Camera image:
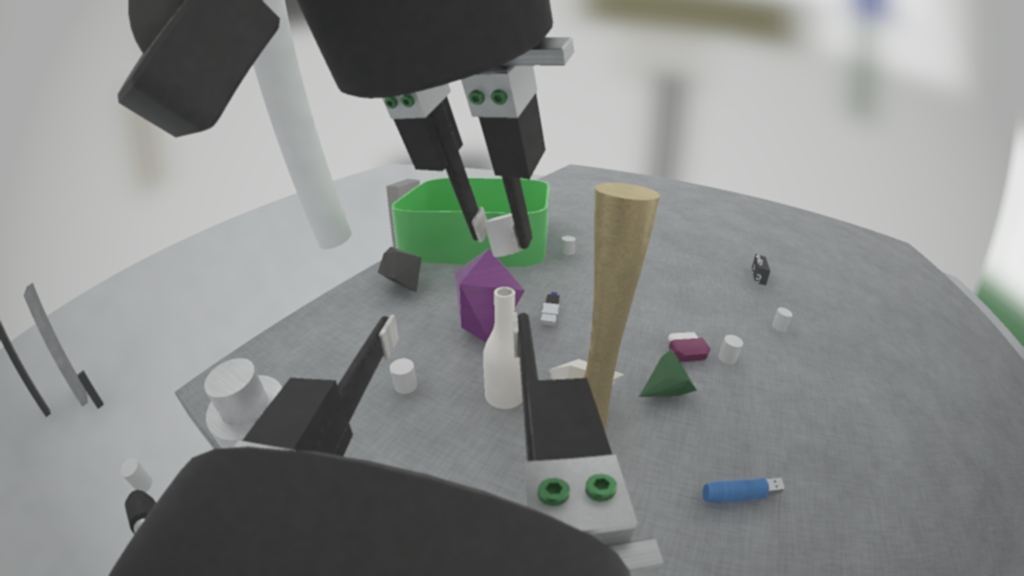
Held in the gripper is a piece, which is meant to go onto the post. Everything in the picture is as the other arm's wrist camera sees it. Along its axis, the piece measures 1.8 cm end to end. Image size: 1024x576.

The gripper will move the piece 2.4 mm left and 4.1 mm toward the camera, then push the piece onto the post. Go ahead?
No. That move goes the wrong way. Tilt the piece's rear end 15.1 degrees right and 14.0 degrees toward the camera, pivoting on its leading end. Move the piece 2.4 mm left and 4.1 mm away from the camera. Then push it straight on.
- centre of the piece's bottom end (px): [509, 252]
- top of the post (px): [504, 291]
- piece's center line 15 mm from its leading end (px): [501, 223]
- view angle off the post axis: 60.6 degrees
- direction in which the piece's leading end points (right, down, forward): [0.26, 0.93, 0.25]
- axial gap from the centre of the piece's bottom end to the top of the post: 25.6 mm
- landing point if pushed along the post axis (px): [508, 295]
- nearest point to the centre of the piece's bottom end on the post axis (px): [504, 248]
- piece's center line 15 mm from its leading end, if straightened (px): [509, 224]
